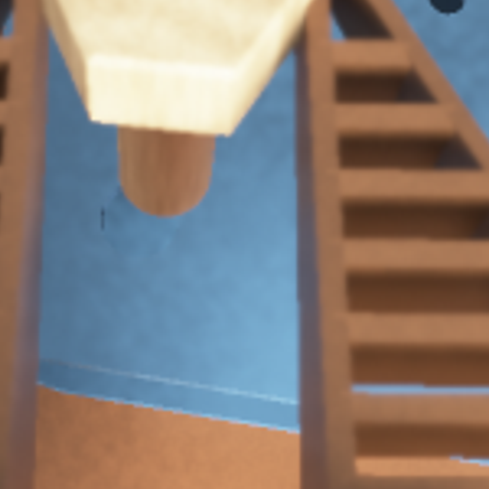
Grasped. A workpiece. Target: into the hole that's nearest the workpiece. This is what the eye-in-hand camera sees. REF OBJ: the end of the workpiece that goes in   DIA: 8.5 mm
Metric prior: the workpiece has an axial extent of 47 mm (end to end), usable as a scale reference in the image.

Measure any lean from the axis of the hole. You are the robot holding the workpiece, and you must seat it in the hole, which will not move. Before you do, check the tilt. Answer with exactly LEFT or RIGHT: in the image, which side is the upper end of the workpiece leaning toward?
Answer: RIGHT

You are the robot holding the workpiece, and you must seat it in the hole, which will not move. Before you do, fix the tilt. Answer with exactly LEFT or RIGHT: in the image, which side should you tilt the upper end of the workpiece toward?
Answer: LEFT

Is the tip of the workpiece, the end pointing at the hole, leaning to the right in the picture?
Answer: No

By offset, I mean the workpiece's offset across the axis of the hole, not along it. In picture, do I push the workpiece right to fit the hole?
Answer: No

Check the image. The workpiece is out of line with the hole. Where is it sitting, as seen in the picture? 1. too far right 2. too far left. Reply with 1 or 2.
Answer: 1

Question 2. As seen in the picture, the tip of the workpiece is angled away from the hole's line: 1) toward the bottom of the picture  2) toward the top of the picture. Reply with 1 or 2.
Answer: 1

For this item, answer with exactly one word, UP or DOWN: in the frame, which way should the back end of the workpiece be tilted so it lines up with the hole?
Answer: DOWN

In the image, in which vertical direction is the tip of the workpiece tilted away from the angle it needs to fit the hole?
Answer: Down

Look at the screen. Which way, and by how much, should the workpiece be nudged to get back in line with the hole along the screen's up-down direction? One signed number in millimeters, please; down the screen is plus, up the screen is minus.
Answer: -6.4 mm

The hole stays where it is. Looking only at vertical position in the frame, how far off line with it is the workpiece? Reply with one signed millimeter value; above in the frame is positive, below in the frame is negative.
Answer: -6.4 mm
